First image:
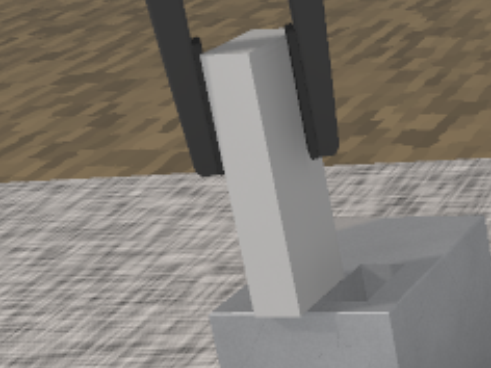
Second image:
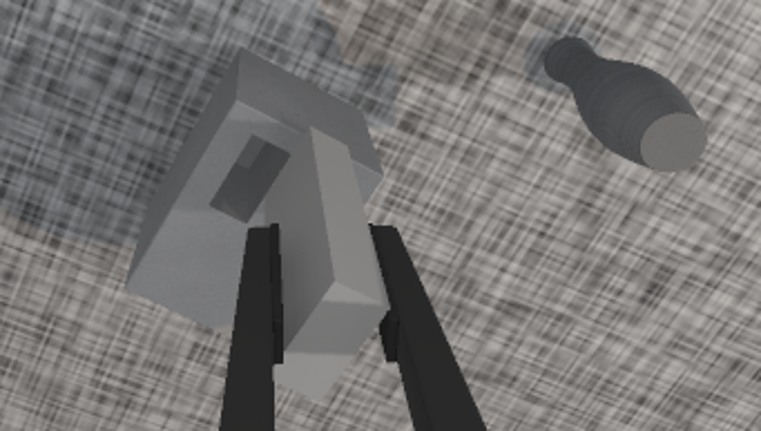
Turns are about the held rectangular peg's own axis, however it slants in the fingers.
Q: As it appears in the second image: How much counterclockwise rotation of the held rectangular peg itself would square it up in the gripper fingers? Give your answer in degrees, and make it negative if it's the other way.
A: 31

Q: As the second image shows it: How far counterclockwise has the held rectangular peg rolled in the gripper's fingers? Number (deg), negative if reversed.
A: -31

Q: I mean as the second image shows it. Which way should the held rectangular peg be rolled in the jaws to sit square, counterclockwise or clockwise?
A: Counterclockwise

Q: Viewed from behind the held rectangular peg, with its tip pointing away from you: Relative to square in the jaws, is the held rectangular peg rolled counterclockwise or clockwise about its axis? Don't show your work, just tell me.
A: Clockwise
